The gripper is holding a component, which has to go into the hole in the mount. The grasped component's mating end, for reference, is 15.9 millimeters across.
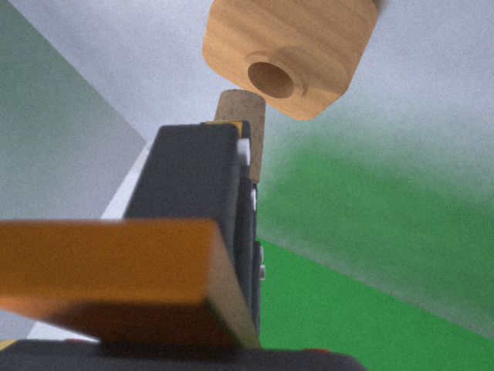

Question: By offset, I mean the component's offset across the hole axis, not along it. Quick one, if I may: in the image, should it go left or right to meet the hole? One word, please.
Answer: right
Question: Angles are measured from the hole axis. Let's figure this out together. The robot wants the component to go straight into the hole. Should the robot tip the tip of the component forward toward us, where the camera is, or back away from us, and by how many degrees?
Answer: Back away from us, 5.6 degrees.
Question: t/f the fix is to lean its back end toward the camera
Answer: true
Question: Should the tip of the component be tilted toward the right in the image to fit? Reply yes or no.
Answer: yes
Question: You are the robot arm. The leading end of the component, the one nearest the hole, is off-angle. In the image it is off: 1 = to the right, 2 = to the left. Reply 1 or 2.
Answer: 2
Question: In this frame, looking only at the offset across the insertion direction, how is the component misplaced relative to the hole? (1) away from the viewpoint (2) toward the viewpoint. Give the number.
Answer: 2
